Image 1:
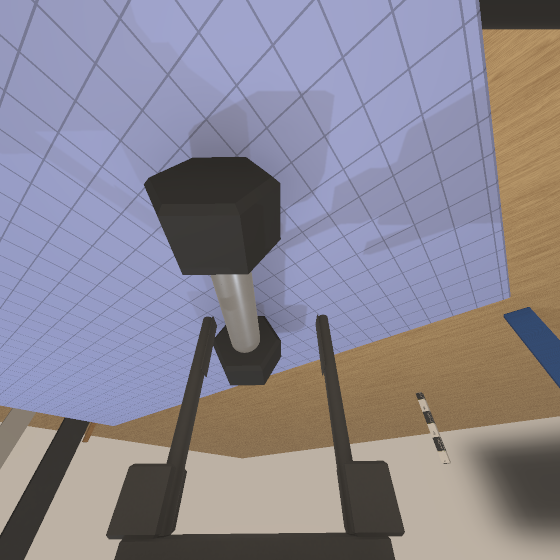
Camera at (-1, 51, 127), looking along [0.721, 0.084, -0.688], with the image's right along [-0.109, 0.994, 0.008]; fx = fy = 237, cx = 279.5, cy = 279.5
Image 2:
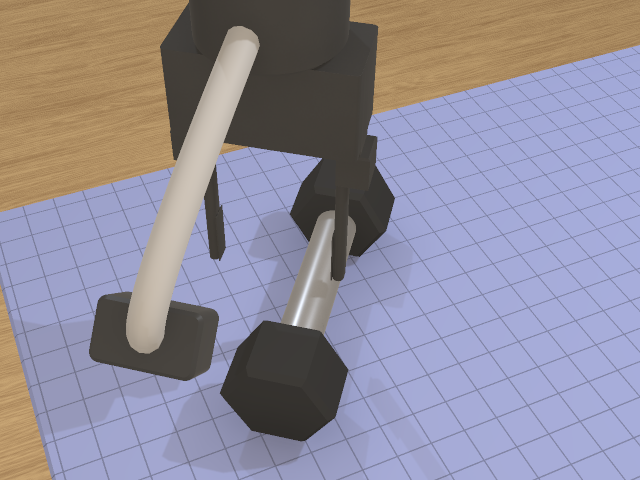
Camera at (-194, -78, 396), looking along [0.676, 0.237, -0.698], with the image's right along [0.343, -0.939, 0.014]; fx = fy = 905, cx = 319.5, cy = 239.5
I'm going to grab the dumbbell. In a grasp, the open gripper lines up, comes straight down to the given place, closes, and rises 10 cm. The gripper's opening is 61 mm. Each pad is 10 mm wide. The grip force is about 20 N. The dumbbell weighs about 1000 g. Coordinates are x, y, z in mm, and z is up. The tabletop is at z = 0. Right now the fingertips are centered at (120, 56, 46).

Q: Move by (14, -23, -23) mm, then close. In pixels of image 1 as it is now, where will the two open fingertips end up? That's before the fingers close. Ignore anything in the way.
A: (189, 302) and (275, 301)

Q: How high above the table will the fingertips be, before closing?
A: 23 mm

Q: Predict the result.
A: It's held firmly, and lifts cleanly.
